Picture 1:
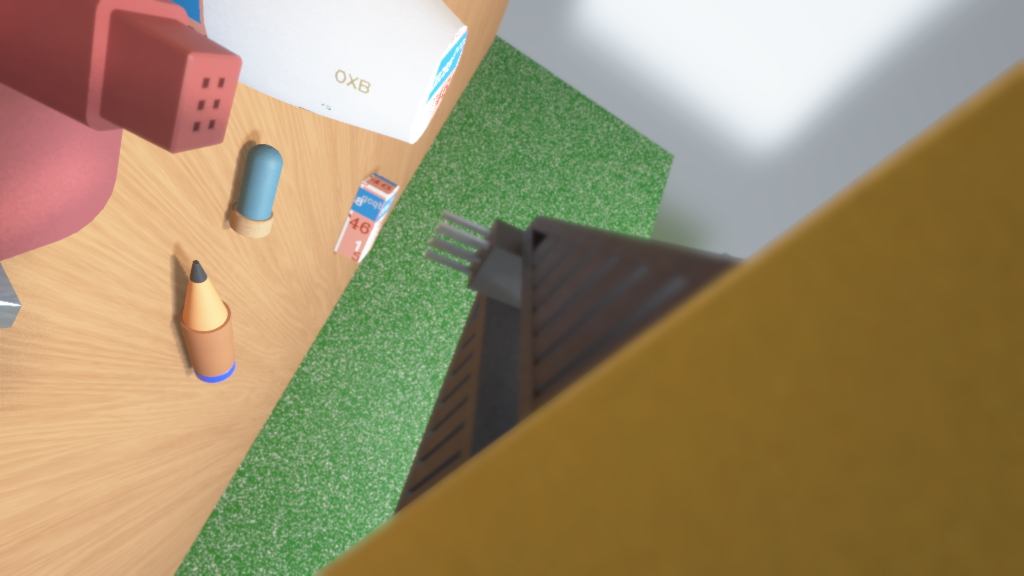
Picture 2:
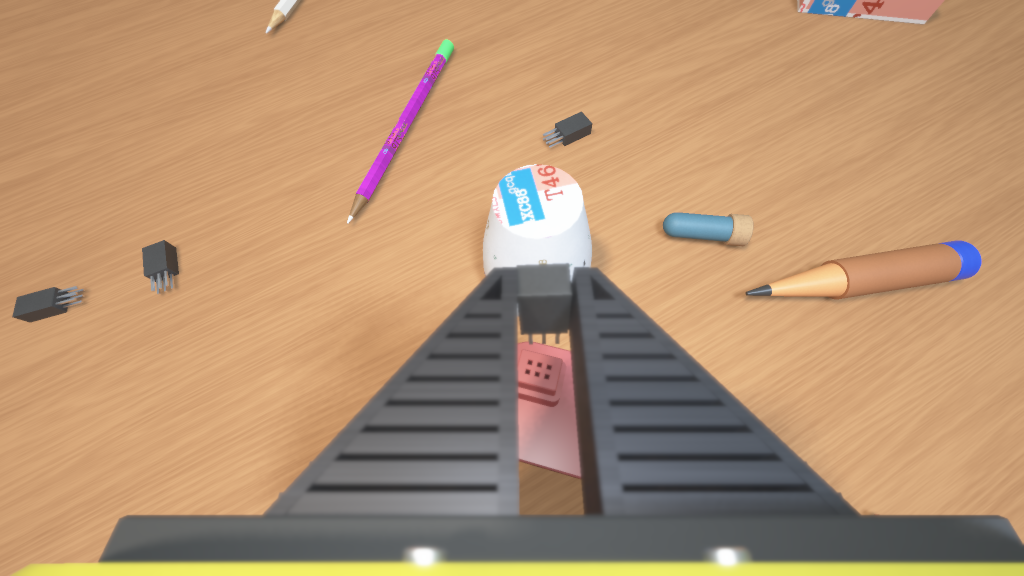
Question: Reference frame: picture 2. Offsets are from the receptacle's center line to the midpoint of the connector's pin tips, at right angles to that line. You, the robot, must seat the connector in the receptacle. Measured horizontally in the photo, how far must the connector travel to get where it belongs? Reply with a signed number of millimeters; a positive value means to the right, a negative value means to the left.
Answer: -1.1 mm
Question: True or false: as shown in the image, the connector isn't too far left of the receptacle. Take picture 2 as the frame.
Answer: True
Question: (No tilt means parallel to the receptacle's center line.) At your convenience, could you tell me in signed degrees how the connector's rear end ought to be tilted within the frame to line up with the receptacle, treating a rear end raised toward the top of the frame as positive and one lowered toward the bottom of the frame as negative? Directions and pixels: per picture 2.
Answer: -8°
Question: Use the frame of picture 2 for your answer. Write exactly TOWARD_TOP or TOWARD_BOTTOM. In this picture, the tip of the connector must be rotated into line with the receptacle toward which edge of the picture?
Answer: TOWARD_TOP
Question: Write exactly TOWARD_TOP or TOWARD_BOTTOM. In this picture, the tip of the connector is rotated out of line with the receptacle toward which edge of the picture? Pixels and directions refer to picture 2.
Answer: TOWARD_BOTTOM
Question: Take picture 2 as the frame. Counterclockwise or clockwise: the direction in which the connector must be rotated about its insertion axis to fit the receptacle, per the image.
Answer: clockwise
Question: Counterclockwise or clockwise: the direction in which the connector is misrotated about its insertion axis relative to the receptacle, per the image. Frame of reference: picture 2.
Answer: counterclockwise
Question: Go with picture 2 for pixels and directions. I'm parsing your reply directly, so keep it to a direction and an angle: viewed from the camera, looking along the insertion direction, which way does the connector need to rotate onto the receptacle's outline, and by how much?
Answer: clockwise 15°
